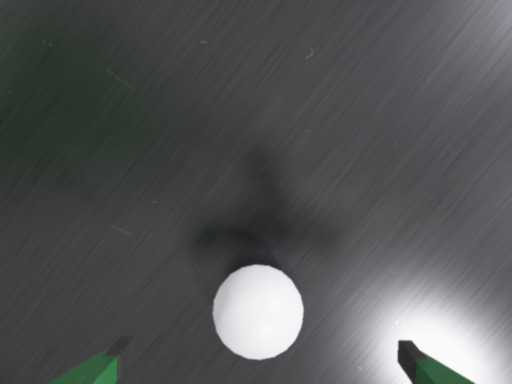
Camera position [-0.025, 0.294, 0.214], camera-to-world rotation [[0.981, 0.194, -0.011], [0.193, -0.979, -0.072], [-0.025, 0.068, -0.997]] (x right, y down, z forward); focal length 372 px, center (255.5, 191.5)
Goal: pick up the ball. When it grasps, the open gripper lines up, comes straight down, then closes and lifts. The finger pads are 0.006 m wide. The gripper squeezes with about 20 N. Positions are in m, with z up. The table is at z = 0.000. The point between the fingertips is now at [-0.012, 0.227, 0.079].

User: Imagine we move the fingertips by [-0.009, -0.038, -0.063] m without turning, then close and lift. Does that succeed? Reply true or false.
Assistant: false
